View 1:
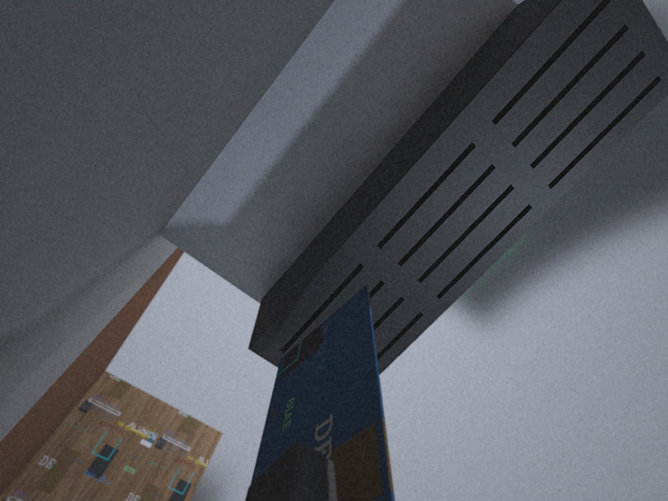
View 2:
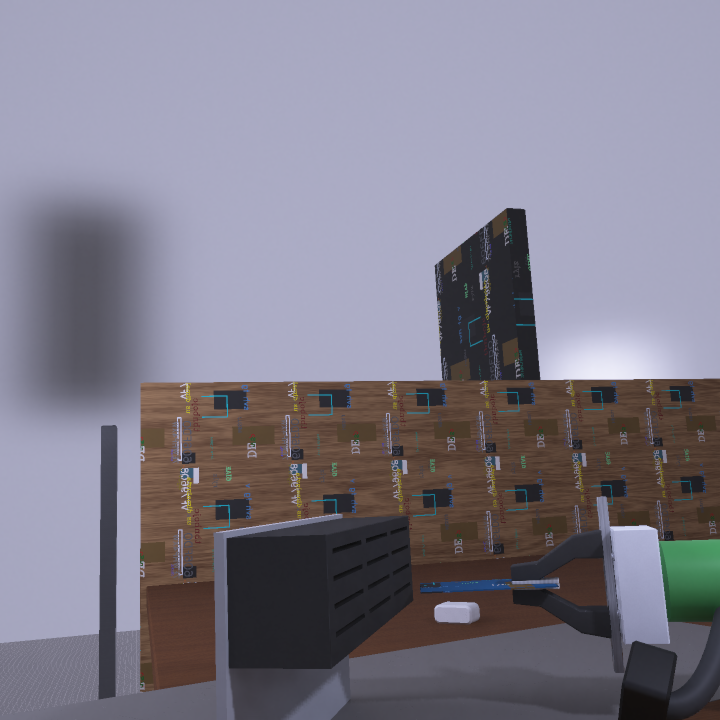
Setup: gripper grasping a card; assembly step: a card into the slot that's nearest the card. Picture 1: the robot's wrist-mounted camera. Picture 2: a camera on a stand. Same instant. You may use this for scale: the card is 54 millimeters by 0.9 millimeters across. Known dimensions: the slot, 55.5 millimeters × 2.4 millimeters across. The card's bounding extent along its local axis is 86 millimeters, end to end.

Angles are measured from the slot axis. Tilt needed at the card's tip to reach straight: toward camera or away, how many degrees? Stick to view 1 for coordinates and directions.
Away, 8°
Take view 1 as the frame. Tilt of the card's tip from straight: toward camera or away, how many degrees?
Toward, 8°
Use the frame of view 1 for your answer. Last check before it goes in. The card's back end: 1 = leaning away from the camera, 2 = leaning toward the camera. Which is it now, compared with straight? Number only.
1
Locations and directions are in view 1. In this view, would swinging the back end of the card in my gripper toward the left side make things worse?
Yes
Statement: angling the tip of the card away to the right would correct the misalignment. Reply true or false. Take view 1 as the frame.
false
